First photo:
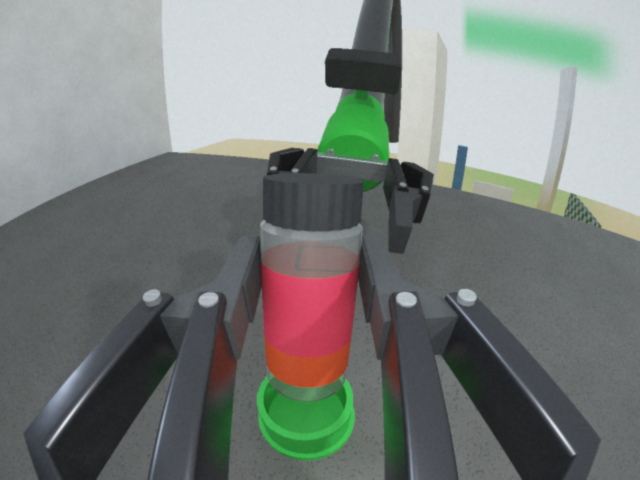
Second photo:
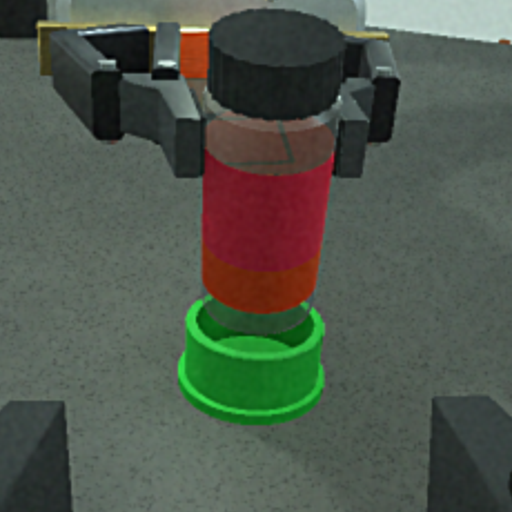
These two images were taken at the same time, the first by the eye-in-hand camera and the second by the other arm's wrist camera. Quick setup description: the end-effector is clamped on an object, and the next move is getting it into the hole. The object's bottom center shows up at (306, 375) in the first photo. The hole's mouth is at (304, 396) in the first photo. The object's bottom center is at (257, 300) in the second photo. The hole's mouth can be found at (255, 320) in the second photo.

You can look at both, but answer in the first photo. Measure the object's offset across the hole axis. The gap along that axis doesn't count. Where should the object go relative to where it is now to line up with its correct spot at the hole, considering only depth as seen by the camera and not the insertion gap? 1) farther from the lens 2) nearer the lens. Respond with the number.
2
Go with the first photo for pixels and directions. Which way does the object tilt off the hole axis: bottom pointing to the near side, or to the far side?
Near side
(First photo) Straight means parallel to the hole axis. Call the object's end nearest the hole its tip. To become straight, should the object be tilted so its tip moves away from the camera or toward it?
It should be tilted so its tip moves away from the camera.
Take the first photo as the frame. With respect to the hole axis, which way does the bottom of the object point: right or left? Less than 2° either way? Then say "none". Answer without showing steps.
Left
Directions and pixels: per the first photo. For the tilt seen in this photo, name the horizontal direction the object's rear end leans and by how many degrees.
Right, 4°
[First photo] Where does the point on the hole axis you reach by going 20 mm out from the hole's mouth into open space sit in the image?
(302, 369)
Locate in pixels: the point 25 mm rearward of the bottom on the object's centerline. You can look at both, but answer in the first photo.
(308, 325)
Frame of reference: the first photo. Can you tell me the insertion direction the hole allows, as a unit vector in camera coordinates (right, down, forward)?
[0.00, 0.87, 0.50]
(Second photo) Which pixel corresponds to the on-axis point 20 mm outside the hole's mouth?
(260, 257)
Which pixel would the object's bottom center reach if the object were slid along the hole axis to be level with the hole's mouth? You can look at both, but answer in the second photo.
(254, 328)
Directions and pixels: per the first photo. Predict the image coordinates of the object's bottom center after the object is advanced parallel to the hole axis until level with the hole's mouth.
(307, 387)
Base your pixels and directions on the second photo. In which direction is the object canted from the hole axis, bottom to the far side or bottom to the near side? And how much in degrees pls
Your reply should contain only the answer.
12° to the far side
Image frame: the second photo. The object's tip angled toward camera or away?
away
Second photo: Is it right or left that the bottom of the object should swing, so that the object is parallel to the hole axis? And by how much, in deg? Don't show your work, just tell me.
0°
